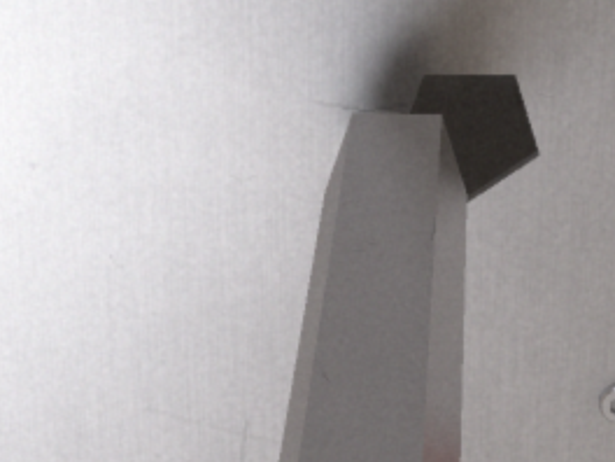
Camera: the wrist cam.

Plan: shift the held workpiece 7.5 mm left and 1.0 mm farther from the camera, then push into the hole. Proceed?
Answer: Not yet. That move goes the wrong way. Swing the held workpiece's tail end 3° right and 2° farther from the camera, pivoting on its leading end. Shift the held workpiece 7.5 mm right and 1.0 mm farther from the camera. Then slide it straight in.
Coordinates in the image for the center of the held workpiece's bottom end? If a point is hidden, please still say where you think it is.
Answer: (396, 168)
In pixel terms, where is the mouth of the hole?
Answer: (468, 133)
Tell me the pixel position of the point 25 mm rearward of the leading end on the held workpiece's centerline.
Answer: (386, 268)
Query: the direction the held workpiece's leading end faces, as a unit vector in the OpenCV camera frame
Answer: [0.06, -0.46, 0.89]
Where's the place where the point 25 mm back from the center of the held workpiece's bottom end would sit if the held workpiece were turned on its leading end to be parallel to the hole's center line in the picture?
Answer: (402, 276)
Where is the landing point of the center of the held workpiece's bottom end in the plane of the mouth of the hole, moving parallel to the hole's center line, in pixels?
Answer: (394, 131)
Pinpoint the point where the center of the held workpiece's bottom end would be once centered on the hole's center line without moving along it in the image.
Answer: (472, 169)
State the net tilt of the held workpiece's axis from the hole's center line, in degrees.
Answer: 4
